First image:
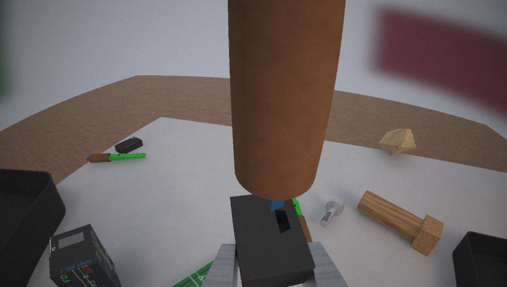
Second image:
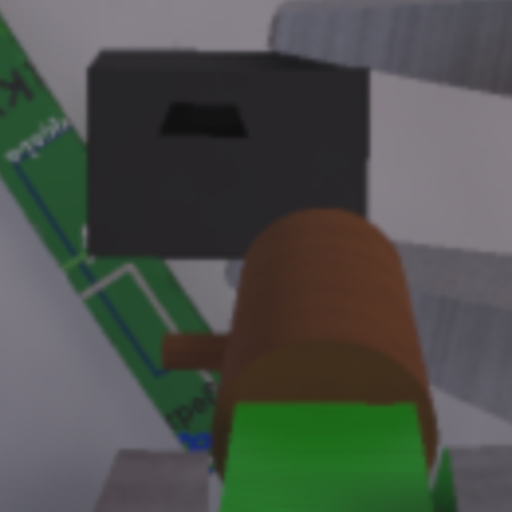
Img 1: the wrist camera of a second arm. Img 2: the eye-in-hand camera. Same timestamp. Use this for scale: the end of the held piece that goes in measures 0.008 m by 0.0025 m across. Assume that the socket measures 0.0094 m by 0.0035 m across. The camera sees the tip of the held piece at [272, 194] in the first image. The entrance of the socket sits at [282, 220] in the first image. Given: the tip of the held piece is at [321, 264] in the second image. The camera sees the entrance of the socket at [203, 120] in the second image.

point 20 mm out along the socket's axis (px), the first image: [291, 175]
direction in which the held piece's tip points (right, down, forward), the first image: [-0.01, 0.81, 0.58]
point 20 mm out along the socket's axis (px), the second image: [196, 157]
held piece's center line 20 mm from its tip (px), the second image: [323, 335]
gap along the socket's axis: 27.8 mm
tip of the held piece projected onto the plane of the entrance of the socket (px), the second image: [308, 194]
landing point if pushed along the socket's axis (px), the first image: [264, 256]
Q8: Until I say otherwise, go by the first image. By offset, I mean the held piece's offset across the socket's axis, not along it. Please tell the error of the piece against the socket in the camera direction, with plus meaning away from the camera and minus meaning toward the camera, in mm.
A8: -13.0 mm
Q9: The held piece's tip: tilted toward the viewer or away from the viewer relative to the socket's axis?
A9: toward
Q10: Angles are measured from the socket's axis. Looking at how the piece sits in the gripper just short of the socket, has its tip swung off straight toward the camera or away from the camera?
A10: Its tip has swung 2° toward the camera.
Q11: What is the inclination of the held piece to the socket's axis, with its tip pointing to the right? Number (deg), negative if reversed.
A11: 1
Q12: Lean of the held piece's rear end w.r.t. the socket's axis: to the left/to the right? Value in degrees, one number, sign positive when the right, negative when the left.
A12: -1
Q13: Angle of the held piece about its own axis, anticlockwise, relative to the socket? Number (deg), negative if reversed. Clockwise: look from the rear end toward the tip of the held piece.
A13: 0
